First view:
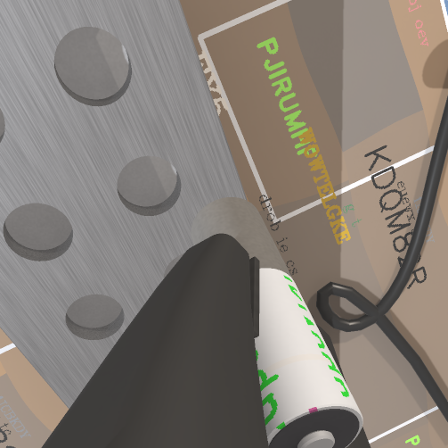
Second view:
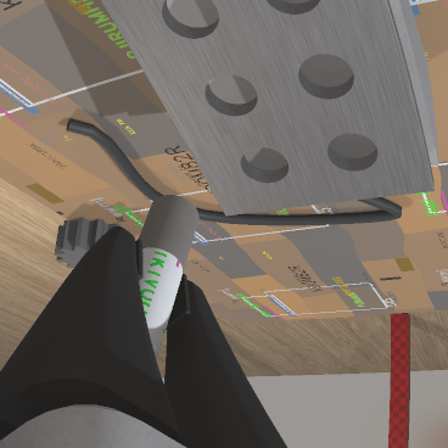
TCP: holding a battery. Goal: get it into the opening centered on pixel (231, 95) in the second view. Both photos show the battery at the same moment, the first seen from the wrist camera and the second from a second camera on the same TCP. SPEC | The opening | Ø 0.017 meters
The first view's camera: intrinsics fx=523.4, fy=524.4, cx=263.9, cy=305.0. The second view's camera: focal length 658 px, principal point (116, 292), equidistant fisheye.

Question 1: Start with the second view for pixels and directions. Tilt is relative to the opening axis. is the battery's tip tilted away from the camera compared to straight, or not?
yes
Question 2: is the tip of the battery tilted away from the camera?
yes
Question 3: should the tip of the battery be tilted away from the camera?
no
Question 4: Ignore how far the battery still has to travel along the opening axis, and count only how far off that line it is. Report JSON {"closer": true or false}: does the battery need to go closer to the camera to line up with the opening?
{"closer": true}
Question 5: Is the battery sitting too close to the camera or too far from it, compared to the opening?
Too far
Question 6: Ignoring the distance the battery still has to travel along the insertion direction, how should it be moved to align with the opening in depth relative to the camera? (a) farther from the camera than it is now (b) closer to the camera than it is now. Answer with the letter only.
b
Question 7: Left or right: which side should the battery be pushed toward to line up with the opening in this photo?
right
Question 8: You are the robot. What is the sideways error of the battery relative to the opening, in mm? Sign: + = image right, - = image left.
-6.9 mm
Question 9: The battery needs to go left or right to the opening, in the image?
Right
